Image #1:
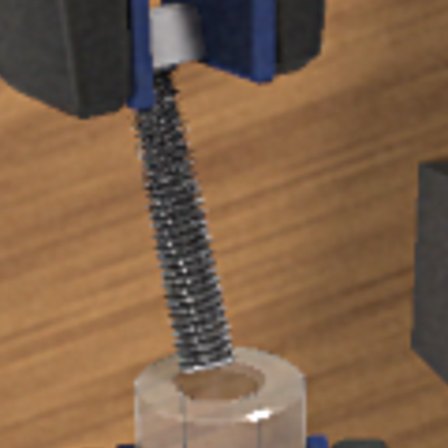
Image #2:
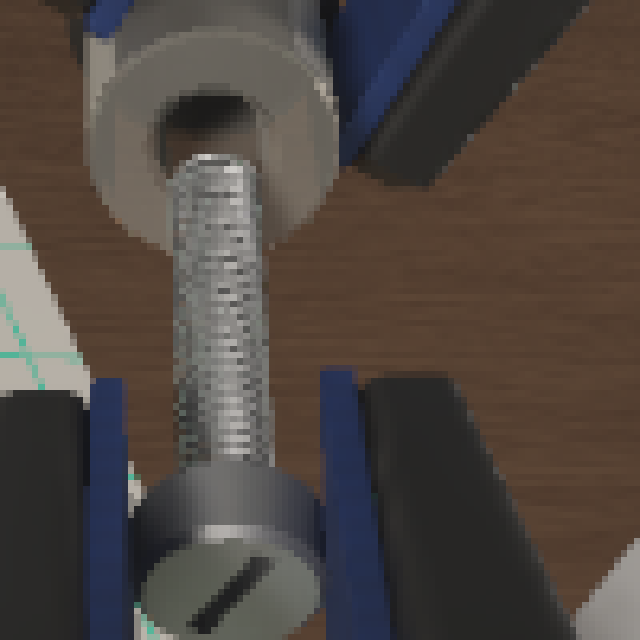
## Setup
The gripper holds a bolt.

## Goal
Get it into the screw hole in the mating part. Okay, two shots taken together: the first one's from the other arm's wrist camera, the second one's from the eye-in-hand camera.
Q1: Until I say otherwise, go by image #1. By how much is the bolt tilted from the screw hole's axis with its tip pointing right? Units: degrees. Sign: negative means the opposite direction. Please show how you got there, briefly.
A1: Tip at x=207, y=365
20 mm back along its center line: x=166, y=163
If it were straight, that would be at x=199, y=169
The difference has a component of 33.5 px left
At about 10.6 px/mm, that's 33.5 / 10.6 = 3.2 mm
Its tail end leans asin(3.2 / 20) = 9° that way, so its tip points right
Final answer: 9
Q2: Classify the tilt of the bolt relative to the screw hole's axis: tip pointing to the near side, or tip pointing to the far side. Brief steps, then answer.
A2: If it were straight, the bolt would be seen about 65° from end-on
It's seen about 81° from end-on
Its tail end leans 81 - 65 = 16° to the far side, so its tip points to the near side
Final answer: near side
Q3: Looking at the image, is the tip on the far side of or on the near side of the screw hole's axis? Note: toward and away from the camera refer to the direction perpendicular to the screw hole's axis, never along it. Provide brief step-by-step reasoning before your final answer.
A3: Image #1: tip at x=207, y=365, screw hole at x=219, y=381
Image #2: tip at x=214, y=182, screw hole at x=213, y=149
Let g be the gap along the axis, d the offset away from image #1's camera, and s the offset to the right in image #1
s ≈ -1.1 mm
In image #1 it looks 1.6 mm out along the axis: 0.9 g + 0.43 d = 1.6
In image #2 it looks -0.1 mm across the axis (right is positive): -0.58 d - 0.81 s = -0.1
Solving: g = 1.0 mm, d = 1.7 mm
Final answer: far side
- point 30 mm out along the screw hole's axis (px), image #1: x=208, y=79
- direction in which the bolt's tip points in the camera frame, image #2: [-0.02, -0.72, 0.69]
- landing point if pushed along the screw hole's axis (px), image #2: x=214, y=176
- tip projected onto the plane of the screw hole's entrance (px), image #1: x=207, y=374
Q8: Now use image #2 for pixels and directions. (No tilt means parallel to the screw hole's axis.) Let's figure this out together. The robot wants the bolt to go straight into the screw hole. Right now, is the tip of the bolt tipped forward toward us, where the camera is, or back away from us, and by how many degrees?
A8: Forward toward us, 18 degrees.
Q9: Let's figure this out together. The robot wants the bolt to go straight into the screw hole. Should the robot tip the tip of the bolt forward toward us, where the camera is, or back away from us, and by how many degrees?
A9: Back away from us, 18 degrees.
